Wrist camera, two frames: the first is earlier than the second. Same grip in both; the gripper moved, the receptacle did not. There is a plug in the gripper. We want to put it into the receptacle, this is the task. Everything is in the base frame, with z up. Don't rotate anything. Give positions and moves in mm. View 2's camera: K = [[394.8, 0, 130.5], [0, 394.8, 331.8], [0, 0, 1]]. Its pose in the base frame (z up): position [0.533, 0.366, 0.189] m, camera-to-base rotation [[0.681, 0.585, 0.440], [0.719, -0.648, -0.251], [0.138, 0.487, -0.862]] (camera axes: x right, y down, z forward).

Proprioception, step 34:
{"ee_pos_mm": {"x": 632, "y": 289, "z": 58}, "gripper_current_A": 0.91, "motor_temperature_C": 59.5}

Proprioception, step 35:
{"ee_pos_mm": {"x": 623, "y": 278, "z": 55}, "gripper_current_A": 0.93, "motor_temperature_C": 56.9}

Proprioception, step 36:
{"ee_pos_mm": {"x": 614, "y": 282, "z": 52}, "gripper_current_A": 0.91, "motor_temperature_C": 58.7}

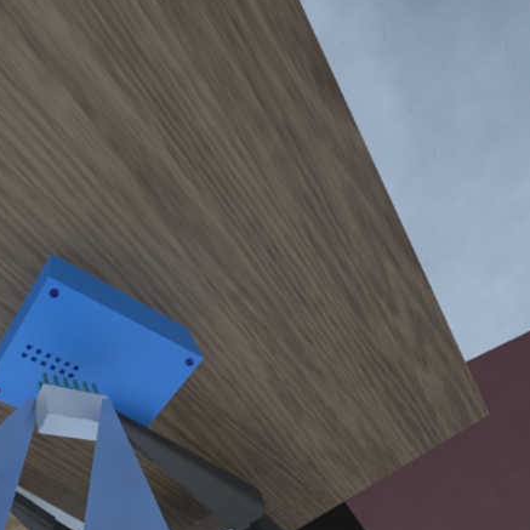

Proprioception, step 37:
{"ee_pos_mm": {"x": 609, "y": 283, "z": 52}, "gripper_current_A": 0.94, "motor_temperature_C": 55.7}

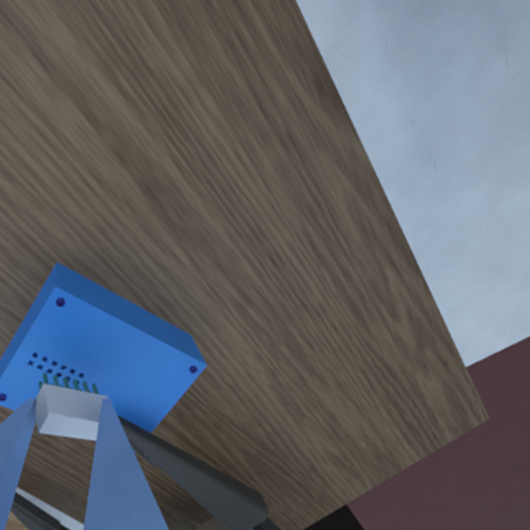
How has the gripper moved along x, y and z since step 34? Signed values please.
{"x": -23, "y": -6, "z": -6}

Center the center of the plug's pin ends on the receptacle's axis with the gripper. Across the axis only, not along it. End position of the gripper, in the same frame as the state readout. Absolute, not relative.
{"x": 604, "y": 280, "z": 52}

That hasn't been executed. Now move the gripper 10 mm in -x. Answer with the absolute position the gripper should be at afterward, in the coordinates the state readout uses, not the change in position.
{"x": 599, "y": 283, "z": 52}
